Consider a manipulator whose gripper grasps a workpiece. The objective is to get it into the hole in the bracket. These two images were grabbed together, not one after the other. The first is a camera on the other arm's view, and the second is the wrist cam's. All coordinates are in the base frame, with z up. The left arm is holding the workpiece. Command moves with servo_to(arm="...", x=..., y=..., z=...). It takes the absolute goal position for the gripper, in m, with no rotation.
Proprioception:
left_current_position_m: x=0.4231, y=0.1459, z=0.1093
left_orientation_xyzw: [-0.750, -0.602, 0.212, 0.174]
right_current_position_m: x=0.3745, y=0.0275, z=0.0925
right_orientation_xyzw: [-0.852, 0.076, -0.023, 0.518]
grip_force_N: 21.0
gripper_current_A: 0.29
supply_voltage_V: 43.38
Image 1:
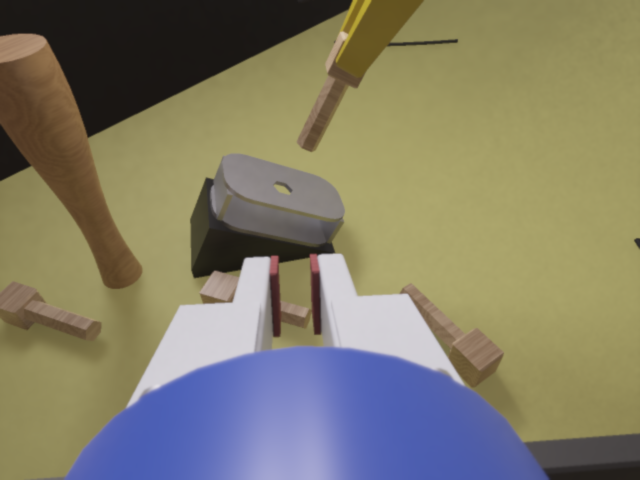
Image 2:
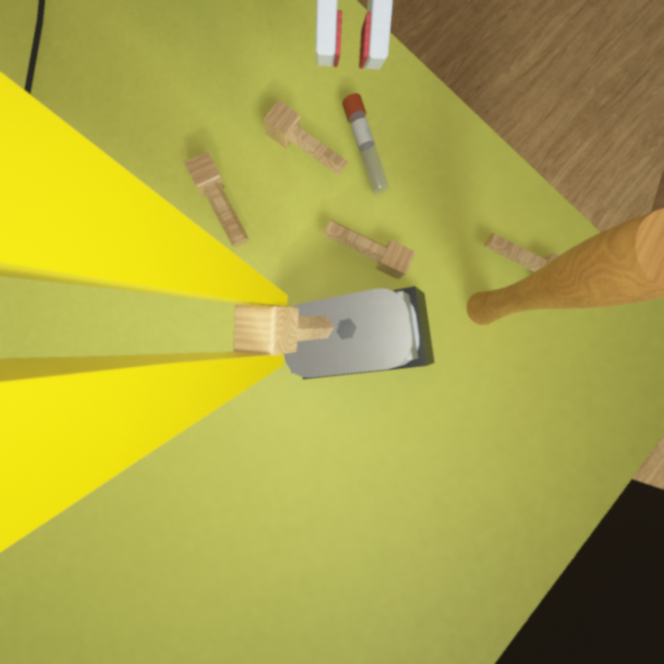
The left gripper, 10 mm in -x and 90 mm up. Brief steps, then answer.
Now at x=0.4231, y=0.1459, z=0.1093
Move by x=-0.0100, y=0.0000, z=0.0900
x: 0.4231 - 0.0100 = 0.4131
y: 0.1459 + 0.0000 = 0.1459
z: 0.1093 + 0.0900 = 0.1993
So: servo_to(arm="left", x=0.4131, y=0.1459, z=0.1993)
